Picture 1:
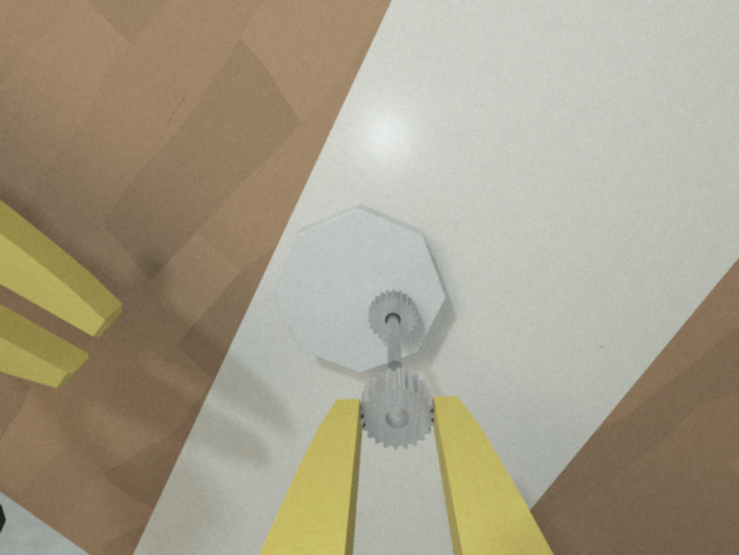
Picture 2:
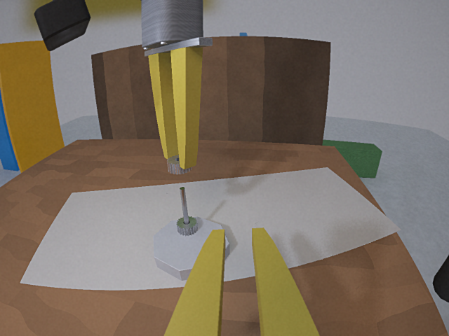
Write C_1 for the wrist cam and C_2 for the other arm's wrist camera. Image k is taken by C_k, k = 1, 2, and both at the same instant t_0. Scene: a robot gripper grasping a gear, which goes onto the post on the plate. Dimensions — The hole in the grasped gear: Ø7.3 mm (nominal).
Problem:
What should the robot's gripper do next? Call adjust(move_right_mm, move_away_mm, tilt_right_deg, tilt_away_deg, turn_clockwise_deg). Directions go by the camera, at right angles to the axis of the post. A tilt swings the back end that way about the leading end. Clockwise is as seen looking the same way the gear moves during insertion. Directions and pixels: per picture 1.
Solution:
adjust(-0.2, 0.0, 0, 1, 0)
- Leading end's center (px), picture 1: x=396, y=399
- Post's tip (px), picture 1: x=394, y=366
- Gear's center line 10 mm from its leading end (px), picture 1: x=397, y=417
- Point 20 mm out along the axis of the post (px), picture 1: x=395, y=396
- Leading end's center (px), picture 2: x=180, y=169
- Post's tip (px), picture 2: x=182, y=188
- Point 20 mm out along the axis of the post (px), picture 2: x=180, y=170
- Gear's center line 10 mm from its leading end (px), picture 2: x=178, y=159
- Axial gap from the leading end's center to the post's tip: 21.5 mm
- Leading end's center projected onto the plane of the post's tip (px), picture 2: x=182, y=188
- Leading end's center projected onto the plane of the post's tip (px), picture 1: x=395, y=366
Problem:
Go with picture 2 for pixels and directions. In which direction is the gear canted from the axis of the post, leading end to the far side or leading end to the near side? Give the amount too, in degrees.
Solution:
0 degrees
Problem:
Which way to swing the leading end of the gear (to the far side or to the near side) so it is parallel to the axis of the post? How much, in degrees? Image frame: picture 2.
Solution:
0 degrees
